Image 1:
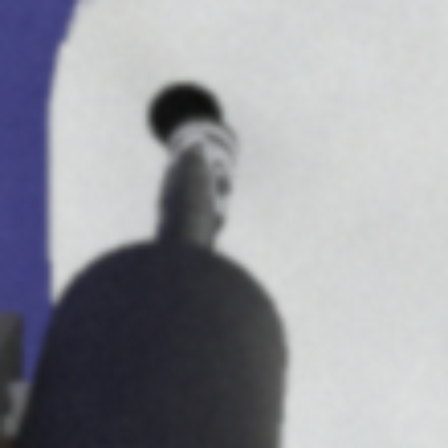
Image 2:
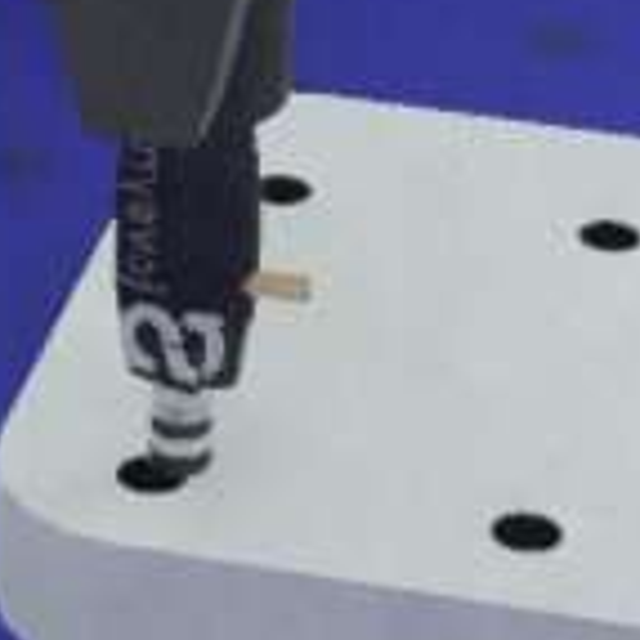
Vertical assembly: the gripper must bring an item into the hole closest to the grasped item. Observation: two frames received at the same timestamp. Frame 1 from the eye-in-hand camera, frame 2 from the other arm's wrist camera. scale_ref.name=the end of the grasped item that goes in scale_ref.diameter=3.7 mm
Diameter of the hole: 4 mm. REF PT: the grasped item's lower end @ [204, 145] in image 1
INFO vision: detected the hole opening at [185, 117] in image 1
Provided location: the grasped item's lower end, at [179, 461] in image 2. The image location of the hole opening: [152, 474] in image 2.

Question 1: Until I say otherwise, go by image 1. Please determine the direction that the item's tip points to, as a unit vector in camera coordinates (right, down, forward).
[0.07, -0.23, 0.97]

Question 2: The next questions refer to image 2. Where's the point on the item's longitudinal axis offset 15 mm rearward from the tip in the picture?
[186, 239]

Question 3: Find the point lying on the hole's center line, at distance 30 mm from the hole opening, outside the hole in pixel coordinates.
[165, 15]

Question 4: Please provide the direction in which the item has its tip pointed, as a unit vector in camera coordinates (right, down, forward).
[-0.04, 0.89, 0.45]

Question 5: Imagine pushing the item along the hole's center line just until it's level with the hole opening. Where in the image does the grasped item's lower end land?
[179, 468]

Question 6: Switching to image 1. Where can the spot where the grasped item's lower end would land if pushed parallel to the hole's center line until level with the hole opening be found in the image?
[204, 142]

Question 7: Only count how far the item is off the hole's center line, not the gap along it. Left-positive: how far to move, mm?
1.3 mm

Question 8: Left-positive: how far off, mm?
-1.3 mm

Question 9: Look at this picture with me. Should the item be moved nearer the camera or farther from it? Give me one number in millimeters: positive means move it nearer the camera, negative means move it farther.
+1.2 mm

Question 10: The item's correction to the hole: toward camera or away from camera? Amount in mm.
Toward camera, 1.2 mm.
